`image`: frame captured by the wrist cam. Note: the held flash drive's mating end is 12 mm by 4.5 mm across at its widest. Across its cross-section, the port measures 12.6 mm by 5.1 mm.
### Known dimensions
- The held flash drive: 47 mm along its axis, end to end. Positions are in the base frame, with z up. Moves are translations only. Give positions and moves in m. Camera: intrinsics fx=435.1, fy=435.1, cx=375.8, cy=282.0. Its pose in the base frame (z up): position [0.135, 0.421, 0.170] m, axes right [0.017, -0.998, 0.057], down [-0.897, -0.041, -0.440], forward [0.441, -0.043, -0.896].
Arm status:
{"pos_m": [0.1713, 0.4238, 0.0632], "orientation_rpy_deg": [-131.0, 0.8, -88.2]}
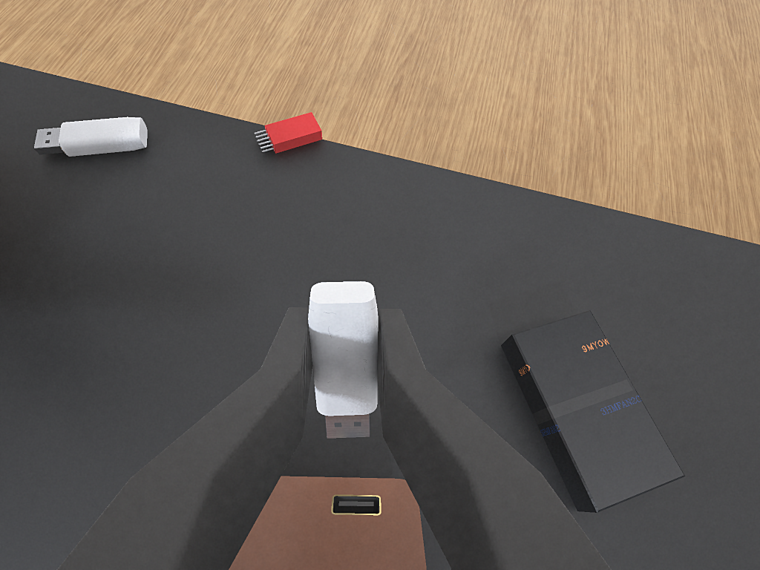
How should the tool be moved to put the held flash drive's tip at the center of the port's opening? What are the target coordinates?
[0.1528, 0.4208, 0.0589]
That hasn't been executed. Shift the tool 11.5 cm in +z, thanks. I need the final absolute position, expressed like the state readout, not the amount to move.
[0.1713, 0.4238, 0.1782]
